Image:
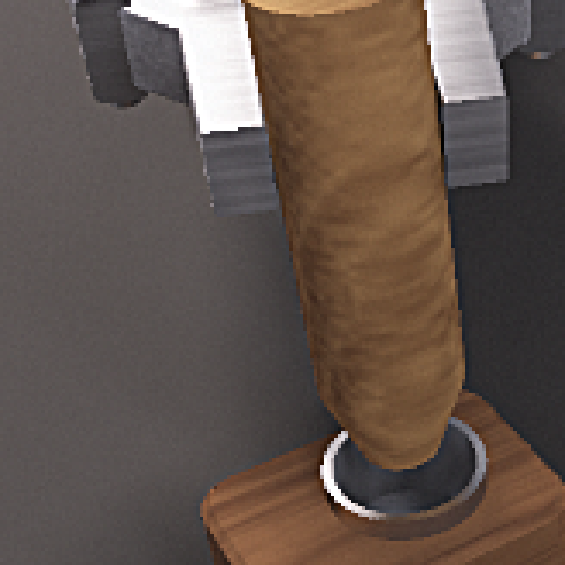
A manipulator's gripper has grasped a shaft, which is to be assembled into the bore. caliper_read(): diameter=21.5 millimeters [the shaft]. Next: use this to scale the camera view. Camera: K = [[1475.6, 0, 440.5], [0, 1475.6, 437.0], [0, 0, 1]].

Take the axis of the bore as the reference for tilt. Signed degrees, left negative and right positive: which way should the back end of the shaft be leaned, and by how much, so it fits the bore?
+2°

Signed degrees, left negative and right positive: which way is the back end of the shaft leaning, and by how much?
-2°

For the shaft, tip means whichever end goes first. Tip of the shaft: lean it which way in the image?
Left

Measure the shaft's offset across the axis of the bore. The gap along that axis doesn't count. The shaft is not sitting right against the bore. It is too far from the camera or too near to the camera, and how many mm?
Too far from the camera, by 2.4 mm.
